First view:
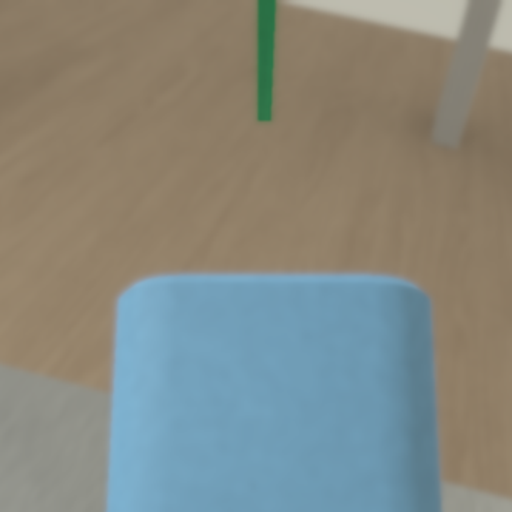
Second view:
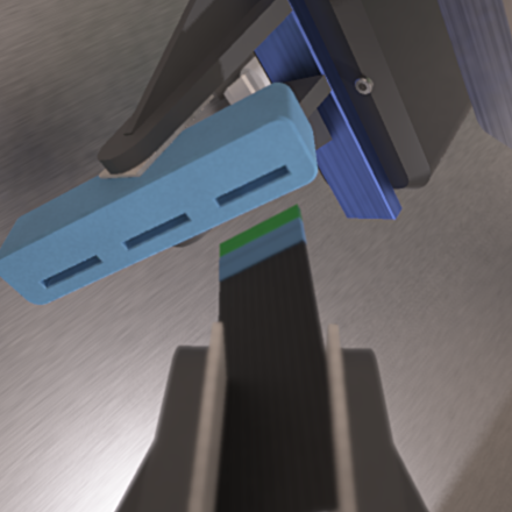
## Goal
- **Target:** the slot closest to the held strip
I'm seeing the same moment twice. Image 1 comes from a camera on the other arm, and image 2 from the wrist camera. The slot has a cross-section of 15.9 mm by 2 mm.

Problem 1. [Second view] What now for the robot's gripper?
Swing the held strip's back end 3° left, pivoting on its leading end. Move the held strip 1.7 mm left and 3.6 mm to the far side. Then push it straight in.
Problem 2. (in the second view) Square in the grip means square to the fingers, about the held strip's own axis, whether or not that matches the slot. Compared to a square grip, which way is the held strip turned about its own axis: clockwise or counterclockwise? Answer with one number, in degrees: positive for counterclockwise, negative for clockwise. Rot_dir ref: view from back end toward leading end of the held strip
30
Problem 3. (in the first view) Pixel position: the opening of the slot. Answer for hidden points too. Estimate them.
(230, 347)
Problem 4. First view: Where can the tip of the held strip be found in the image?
(265, 63)
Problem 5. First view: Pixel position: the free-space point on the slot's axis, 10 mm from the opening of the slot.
(232, 202)
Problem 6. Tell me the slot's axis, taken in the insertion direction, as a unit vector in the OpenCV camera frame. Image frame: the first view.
[0.00, 0.97, -0.24]
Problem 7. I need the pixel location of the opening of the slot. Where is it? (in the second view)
(251, 186)
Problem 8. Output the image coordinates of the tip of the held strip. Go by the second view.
(259, 226)
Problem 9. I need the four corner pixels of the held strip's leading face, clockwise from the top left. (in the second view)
(219, 243), (297, 203), (300, 208), (223, 248)
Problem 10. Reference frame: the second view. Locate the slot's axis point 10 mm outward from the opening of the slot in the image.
(250, 215)
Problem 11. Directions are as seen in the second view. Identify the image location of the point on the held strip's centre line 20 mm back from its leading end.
(264, 306)
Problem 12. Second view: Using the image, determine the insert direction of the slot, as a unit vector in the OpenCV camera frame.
[-0.01, -0.64, 0.77]
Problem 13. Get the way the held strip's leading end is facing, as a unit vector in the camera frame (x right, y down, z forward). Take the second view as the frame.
[-0.06, -0.62, 0.79]
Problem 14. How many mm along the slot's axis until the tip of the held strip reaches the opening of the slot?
18.2 mm
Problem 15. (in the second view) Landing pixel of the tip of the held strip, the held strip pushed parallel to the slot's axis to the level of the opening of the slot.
(260, 171)
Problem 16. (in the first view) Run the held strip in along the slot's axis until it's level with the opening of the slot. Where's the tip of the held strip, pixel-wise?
(264, 332)
